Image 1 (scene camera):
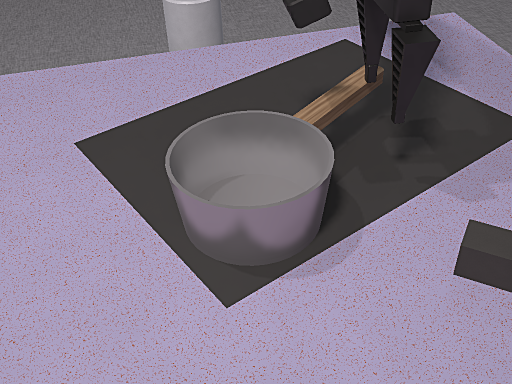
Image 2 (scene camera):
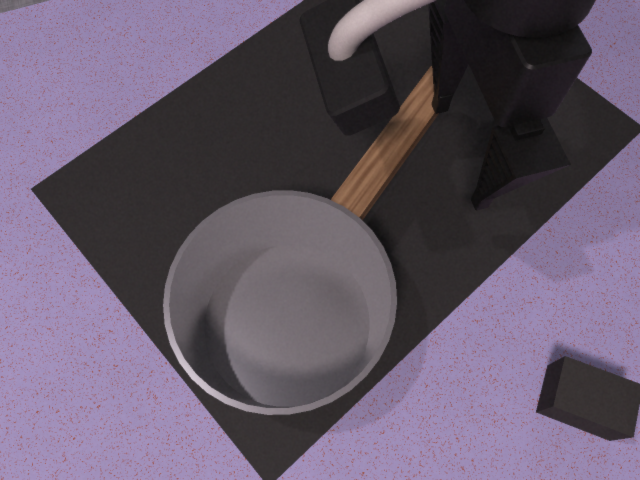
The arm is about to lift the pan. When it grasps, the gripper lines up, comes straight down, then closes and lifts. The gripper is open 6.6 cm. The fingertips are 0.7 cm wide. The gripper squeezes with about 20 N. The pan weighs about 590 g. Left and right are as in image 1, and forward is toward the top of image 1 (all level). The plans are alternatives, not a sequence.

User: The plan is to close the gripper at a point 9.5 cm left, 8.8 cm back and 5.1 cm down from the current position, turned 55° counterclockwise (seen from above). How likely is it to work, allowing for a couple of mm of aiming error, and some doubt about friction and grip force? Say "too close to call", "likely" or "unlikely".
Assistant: unlikely

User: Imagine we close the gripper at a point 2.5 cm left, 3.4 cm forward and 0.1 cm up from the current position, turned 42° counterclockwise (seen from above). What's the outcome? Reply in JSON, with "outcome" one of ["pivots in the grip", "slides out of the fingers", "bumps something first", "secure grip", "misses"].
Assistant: {"outcome": "misses"}
